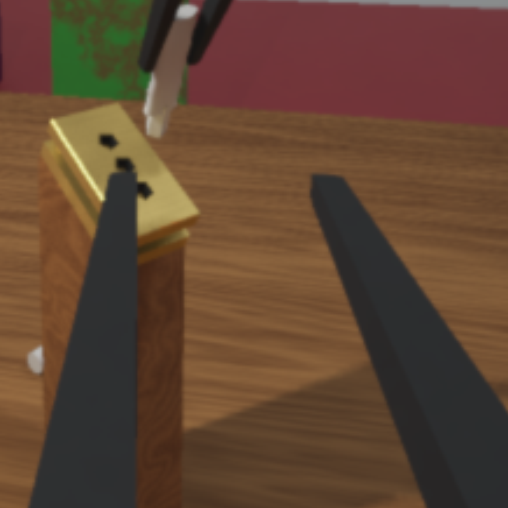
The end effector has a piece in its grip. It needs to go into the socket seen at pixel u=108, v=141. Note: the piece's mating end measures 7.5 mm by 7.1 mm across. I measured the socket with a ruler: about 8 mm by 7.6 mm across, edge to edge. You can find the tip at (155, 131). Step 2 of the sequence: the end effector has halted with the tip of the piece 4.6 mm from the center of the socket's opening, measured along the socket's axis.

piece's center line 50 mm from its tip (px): (179, 20)
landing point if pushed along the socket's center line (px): (151, 140)
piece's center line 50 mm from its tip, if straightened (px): (198, 24)
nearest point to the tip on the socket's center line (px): (111, 132)
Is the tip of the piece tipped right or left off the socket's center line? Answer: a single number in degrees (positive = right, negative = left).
7
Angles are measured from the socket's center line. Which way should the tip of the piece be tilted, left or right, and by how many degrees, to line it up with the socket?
Left, 7 degrees
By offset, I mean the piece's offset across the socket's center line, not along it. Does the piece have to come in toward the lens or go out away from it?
in
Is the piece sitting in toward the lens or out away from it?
out
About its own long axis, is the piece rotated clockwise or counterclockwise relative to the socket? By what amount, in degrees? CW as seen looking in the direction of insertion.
Can't tell exactly from this view: probably between 23° clockwise and 13° counterclockwise. A closer look or another angle would help.
